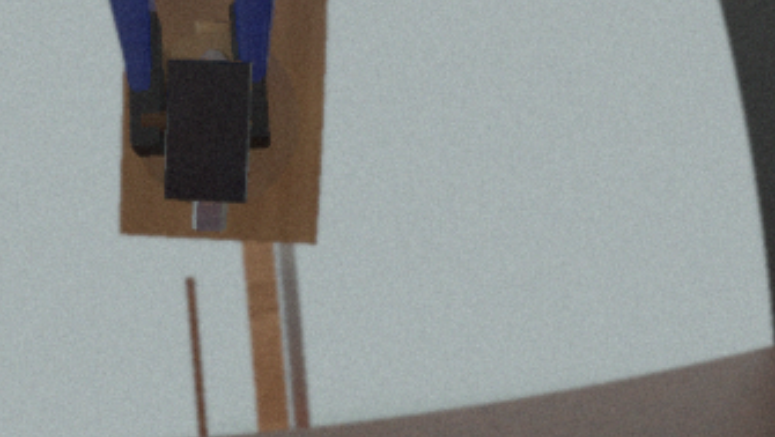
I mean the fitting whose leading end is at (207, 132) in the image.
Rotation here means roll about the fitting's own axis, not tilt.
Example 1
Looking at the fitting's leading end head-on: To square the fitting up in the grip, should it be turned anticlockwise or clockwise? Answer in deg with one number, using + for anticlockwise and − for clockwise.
+6.5
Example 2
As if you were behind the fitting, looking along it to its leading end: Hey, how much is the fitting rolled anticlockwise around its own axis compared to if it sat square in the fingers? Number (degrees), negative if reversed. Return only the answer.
+6.5
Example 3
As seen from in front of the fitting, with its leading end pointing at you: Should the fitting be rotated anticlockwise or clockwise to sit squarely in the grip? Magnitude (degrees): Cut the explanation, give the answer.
6.5 degrees anticlockwise
